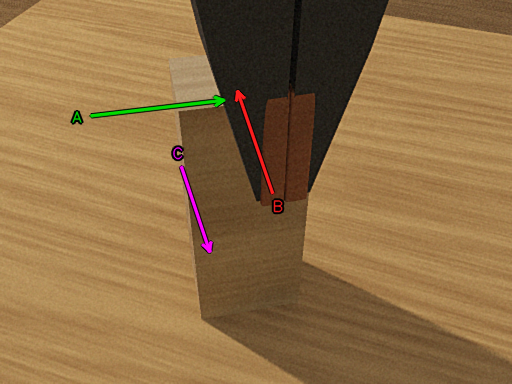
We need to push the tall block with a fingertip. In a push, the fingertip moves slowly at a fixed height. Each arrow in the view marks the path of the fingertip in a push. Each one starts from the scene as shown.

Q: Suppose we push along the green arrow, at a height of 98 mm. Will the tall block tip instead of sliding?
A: Yes

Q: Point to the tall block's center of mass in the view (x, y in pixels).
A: [242, 197]

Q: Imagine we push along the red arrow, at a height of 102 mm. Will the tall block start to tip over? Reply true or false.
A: true
